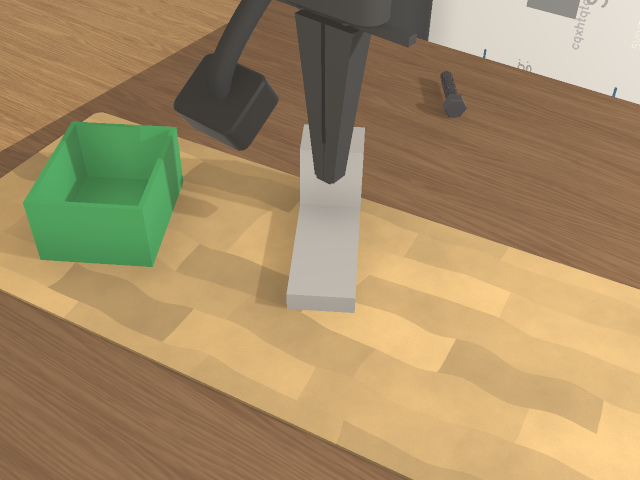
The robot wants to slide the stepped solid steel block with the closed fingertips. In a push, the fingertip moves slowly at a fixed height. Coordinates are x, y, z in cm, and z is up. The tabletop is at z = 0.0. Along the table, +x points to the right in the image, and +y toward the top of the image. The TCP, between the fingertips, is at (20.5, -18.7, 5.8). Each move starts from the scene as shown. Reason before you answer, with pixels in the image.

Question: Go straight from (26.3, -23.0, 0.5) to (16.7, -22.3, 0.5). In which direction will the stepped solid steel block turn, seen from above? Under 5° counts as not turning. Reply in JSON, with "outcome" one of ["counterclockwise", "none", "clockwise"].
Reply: Center of mass: (329, 204)
Path: (409, 273) to (276, 265)
Looking along the push, its line passes 5.3 cm left of the center of mass.
Pushing on the left turns it clockwise.
Answer: {"outcome": "clockwise"}

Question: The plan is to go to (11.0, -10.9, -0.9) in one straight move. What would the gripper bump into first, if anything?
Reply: Path of the gripper's tip: (329, 176) to (214, 185)
Height above the table: 5.8 cm to -0.9 cm
After 2.2 cm, a finger hits the stepped solid steel block at (304, 150).
Answer: The stepped solid steel block

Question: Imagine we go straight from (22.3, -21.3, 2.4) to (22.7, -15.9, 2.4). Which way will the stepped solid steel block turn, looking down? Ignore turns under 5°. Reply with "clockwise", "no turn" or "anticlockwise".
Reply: Center of mass: (329, 204)
Path: (353, 237) to (356, 191)
Looking along the push, its line passes 1.9 cm right of the center of mass.
Pushing on the right turns it counterclockwise.
Answer: anticlockwise

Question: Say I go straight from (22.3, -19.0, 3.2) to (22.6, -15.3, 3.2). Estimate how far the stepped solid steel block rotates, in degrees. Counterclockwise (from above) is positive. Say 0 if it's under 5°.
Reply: Center of mass: (329, 204)
Path: (352, 208) to (354, 178)
Looking along the push, its line passes 1.8 cm right of the center of mass.
Pushing on the right turns it counterclockwise.
Answer: 16

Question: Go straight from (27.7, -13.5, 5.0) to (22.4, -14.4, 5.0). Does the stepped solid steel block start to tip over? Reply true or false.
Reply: Center of mass: (329, 204)
Path: (421, 146) to (353, 152)
The push is 5.0 cm up, and the edge of the base is 2.7 cm past the center of mass.
Tipping takes table friction over about 0.5, and most tables have less.
Answer: false
